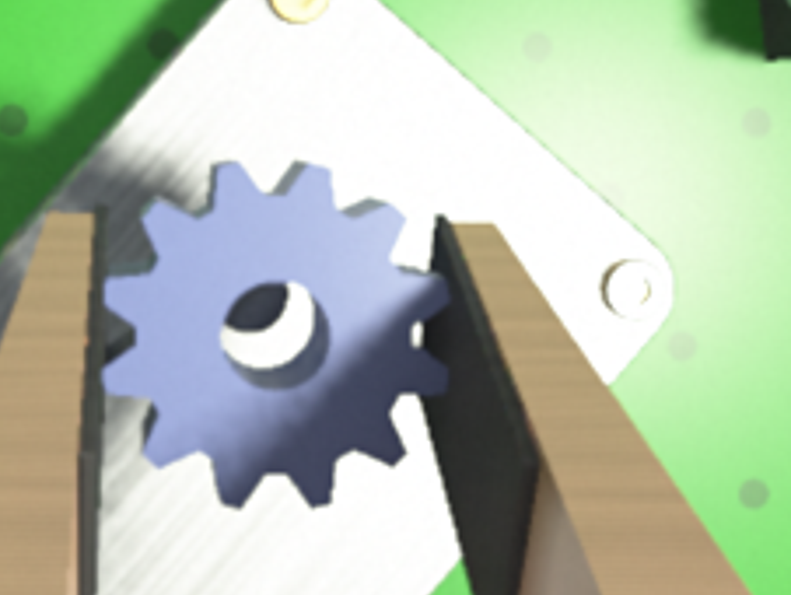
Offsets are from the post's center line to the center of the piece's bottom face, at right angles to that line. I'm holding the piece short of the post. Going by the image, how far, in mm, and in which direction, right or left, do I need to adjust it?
1 mm, right
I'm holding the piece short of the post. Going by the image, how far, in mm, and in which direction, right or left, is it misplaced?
1 mm, left
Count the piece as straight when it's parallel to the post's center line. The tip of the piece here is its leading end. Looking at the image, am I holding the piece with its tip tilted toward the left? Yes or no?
No
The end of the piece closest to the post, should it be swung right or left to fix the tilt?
It should be swung left.
